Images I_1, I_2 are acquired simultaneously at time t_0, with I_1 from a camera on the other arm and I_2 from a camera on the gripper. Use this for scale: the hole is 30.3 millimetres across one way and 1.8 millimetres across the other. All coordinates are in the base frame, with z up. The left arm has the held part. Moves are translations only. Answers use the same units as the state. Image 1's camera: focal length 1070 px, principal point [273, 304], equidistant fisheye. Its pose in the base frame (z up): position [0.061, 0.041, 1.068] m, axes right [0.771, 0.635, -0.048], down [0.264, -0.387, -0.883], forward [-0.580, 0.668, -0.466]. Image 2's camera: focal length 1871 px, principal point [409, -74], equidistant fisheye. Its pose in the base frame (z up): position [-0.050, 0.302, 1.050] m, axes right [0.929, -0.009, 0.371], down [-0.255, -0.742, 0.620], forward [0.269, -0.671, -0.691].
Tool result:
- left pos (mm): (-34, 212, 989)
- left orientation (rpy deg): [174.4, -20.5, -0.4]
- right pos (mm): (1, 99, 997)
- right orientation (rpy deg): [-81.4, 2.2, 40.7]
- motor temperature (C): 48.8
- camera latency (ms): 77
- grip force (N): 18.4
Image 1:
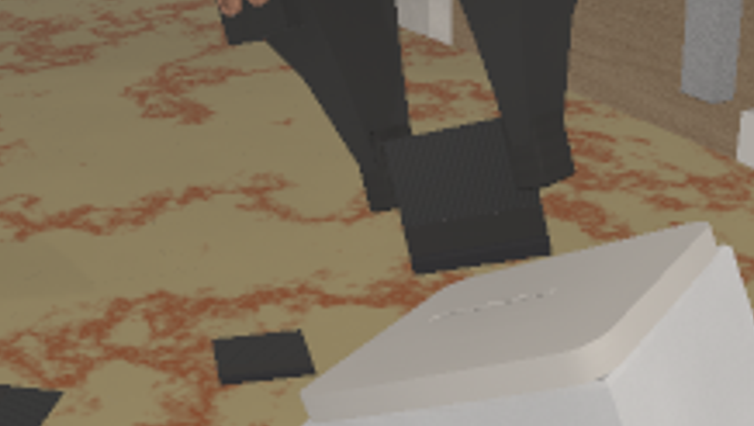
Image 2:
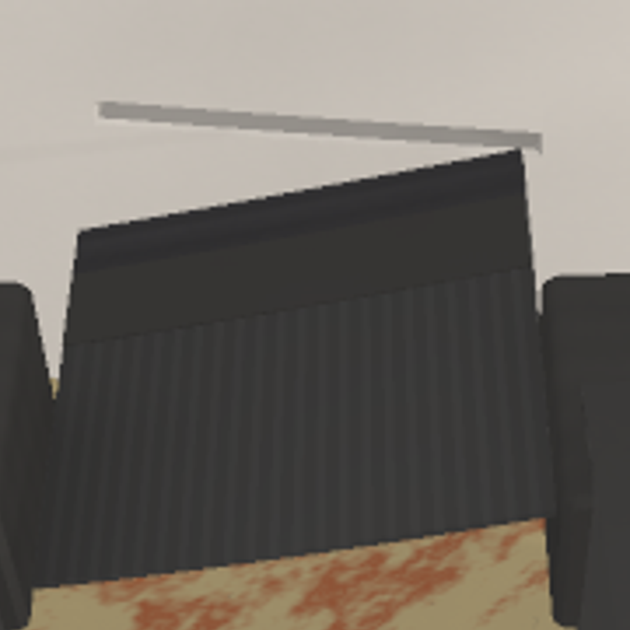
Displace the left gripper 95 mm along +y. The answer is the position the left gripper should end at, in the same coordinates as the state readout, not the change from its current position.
(-34, 307, 989)

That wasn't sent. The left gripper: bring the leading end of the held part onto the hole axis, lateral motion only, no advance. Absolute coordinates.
(-34, 210, 989)
